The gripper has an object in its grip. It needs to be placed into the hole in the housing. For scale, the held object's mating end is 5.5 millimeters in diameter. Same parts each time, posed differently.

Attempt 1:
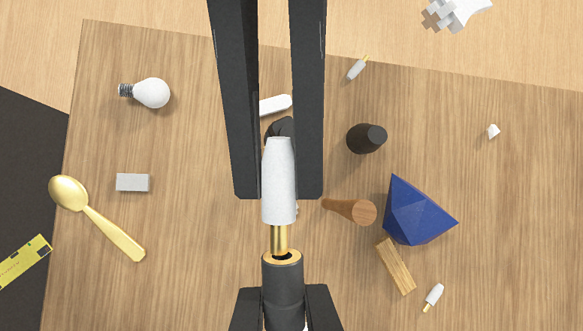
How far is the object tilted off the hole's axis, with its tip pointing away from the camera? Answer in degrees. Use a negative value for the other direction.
1
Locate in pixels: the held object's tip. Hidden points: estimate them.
(278, 254)
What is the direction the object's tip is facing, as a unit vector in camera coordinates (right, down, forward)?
[0.00, 0.99, 0.16]
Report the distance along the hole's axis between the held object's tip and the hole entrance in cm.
0.0 cm

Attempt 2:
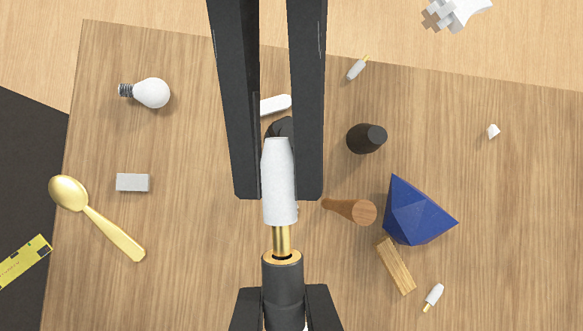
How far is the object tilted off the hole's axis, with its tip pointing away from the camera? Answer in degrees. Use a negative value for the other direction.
0
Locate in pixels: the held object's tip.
(282, 255)
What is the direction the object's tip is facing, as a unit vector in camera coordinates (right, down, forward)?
[0.04, 0.99, 0.15]
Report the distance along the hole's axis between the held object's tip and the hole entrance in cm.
0.0 cm

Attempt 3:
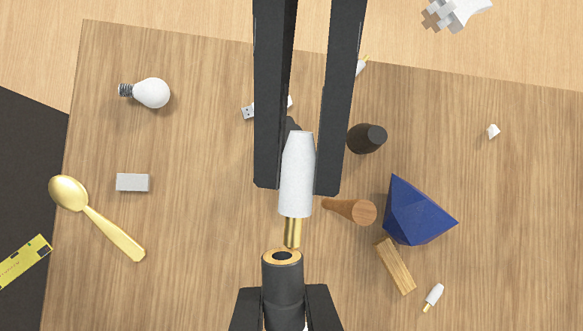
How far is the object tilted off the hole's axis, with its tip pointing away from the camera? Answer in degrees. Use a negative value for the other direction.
0
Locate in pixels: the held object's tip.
(291, 246)
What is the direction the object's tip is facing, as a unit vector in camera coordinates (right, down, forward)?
[-0.08, 0.98, 0.16]
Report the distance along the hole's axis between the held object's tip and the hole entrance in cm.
0.2 cm

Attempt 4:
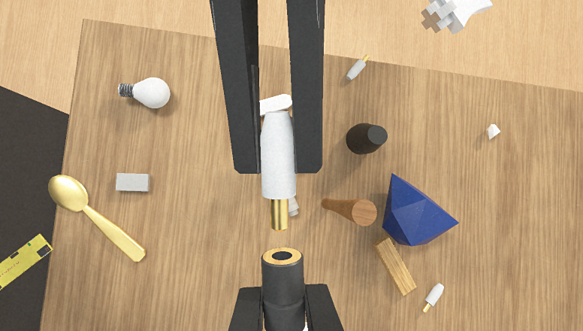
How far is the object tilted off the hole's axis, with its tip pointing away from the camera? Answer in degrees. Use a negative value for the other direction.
2
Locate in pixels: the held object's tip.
(279, 228)
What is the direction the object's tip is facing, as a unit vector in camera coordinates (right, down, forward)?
[0.02, 0.98, 0.18]
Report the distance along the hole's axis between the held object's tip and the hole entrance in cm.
0.8 cm

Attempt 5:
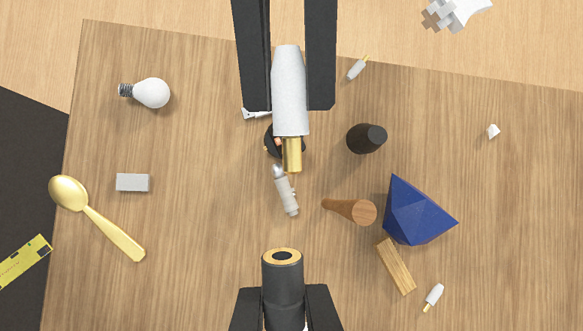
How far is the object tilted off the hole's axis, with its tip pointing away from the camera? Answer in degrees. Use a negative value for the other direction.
-3
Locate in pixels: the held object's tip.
(292, 173)
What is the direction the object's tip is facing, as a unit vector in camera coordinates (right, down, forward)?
[0.04, 0.99, 0.11]
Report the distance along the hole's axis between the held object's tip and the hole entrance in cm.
2.5 cm

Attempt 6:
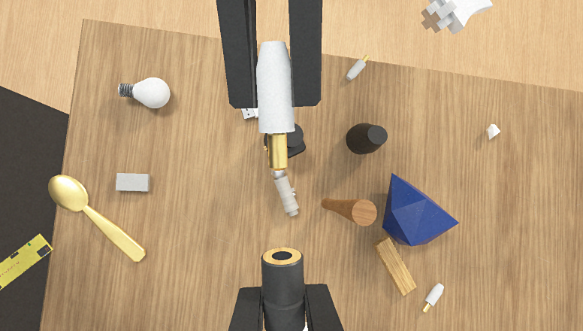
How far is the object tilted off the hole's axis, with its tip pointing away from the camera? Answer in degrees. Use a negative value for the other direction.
0
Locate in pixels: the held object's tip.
(278, 169)
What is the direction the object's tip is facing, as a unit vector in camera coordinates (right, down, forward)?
[0.04, 0.99, 0.15]
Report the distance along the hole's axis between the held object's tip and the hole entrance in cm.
2.6 cm

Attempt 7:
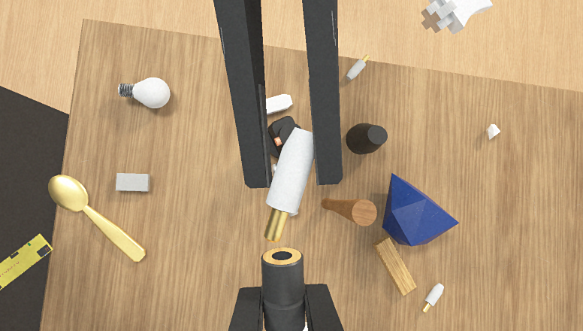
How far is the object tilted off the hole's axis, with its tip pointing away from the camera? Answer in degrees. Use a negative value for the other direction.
-3
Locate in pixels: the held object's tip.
(270, 240)
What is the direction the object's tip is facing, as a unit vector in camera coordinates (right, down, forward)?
[-0.30, 0.95, 0.08]
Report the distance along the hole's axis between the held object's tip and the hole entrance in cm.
0.4 cm

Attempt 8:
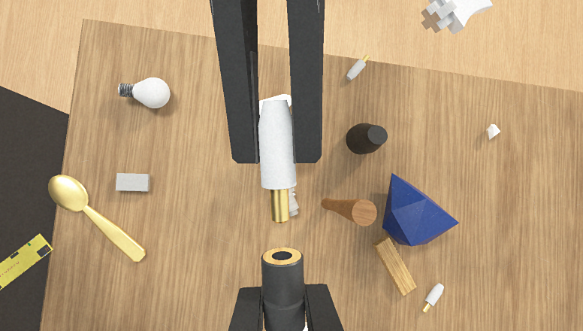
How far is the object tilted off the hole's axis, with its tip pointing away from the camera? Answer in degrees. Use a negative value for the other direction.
0
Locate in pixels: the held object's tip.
(280, 221)
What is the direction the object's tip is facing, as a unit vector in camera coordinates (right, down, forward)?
[0.04, 0.99, 0.15]
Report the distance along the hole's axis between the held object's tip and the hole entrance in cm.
1.1 cm
